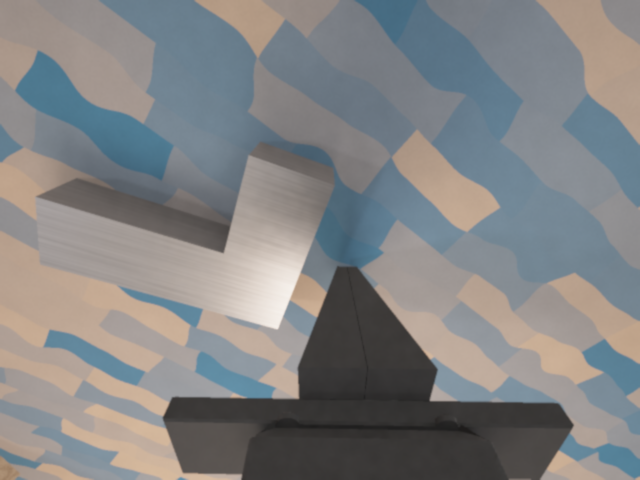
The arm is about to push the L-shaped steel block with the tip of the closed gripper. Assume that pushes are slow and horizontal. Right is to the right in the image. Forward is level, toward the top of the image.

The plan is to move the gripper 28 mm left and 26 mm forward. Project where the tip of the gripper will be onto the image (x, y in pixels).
(275, 220)

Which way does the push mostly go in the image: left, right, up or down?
left

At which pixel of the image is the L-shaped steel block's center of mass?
(207, 243)

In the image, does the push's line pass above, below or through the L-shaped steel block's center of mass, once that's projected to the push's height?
Above it

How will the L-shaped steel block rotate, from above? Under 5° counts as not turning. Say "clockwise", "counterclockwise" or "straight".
counterclockwise
